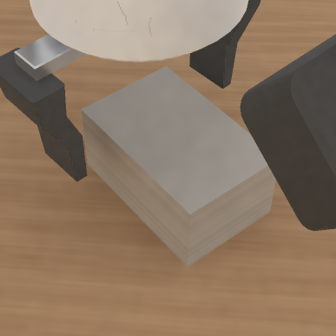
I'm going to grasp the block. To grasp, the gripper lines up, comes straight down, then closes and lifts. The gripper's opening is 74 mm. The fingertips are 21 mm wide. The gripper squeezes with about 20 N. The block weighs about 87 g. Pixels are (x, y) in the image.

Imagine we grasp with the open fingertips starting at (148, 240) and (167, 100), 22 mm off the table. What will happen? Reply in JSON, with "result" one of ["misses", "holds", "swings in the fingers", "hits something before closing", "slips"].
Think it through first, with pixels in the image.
Way in: a finger hits the block at (177, 76).
Answer: {"result": "hits something before closing"}
